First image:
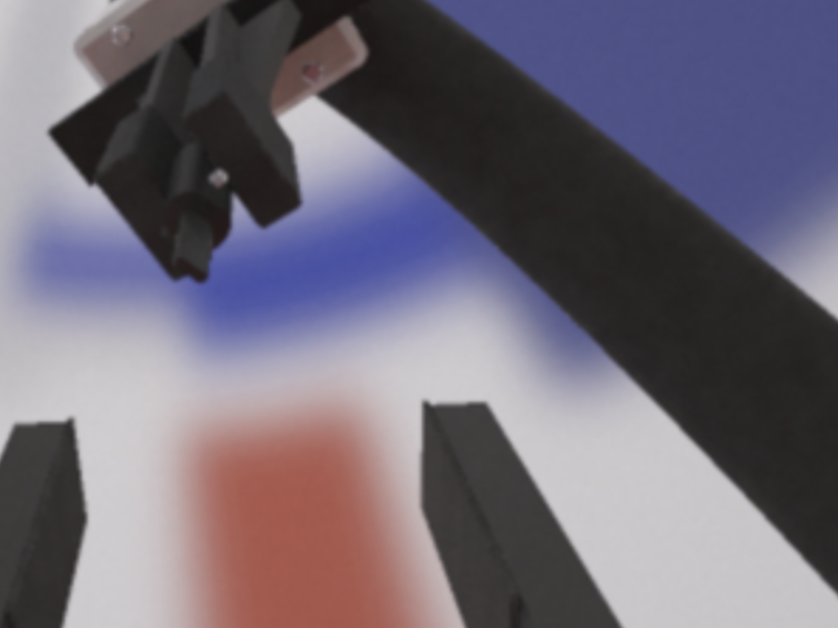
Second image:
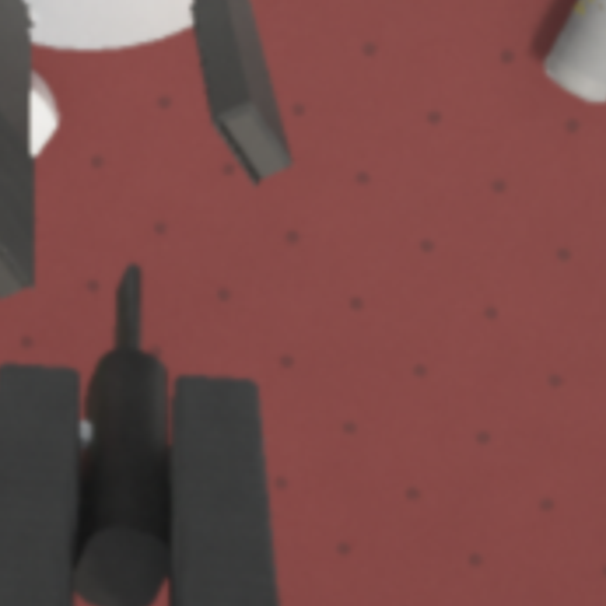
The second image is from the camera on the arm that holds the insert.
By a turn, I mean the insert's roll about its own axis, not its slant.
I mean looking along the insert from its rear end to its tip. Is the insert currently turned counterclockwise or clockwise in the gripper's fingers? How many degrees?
Clockwise, 18°
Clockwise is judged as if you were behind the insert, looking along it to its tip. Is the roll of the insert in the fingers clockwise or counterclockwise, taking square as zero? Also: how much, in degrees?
Clockwise, 18°
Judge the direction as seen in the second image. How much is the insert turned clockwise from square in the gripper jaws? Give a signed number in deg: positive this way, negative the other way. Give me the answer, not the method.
18
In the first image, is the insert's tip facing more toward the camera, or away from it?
Toward
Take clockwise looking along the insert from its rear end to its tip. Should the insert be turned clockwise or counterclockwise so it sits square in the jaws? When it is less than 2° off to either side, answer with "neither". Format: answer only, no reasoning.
Counterclockwise
